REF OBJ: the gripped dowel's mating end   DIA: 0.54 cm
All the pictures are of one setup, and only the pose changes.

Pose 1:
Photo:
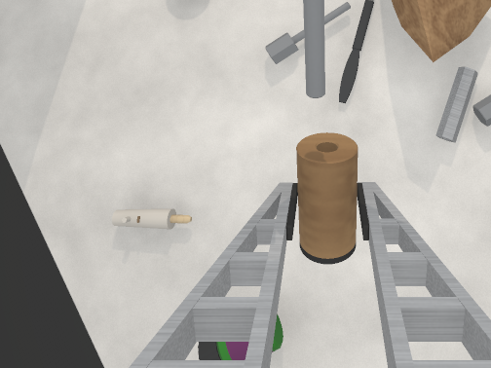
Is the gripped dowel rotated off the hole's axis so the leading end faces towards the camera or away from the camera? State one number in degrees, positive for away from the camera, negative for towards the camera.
2

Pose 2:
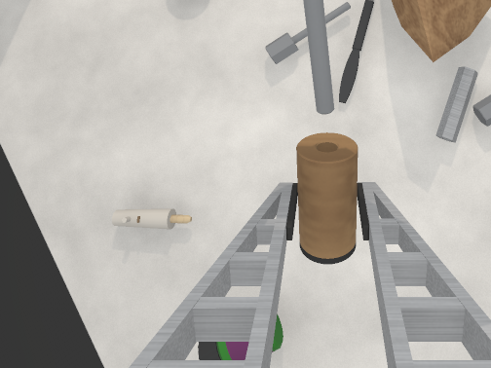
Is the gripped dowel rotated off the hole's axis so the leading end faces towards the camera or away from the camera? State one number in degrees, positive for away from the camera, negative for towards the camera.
2

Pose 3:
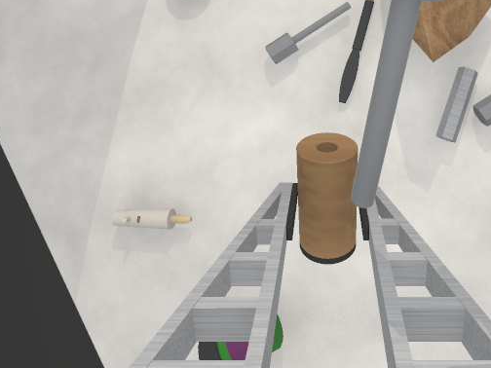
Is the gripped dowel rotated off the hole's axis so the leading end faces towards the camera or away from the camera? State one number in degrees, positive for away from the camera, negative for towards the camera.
4

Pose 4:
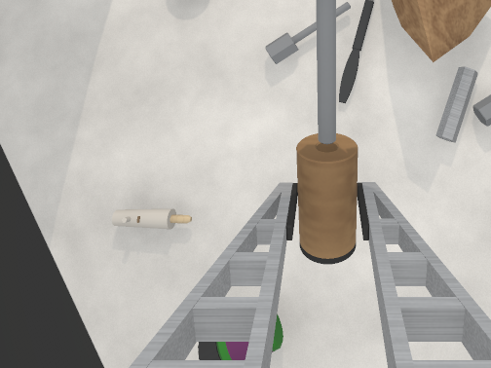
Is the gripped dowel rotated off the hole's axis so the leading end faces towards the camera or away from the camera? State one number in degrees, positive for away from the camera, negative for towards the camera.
0

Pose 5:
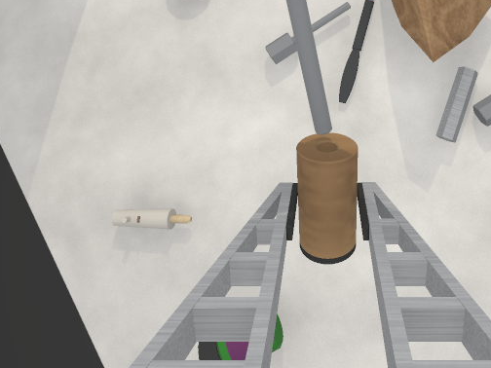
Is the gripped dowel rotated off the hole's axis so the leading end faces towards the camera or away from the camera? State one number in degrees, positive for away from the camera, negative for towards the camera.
3

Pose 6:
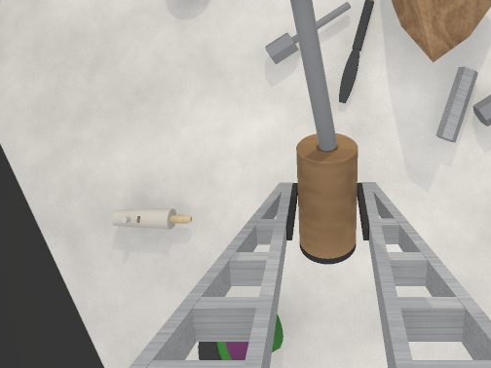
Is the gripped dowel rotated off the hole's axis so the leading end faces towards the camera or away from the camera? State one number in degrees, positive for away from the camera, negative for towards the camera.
7

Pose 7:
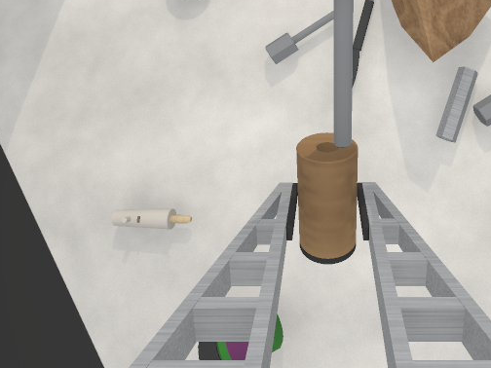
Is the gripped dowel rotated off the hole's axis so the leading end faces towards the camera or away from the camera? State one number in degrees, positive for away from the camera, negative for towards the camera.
0

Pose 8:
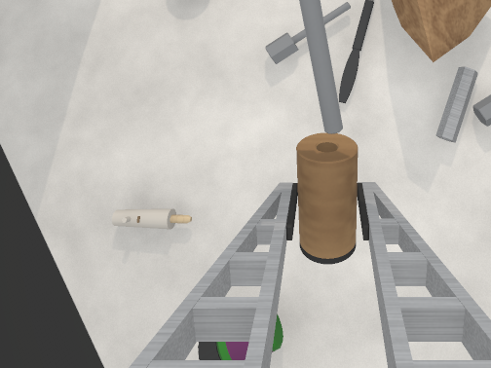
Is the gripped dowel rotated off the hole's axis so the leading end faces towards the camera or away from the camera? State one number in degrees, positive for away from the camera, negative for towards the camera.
-2
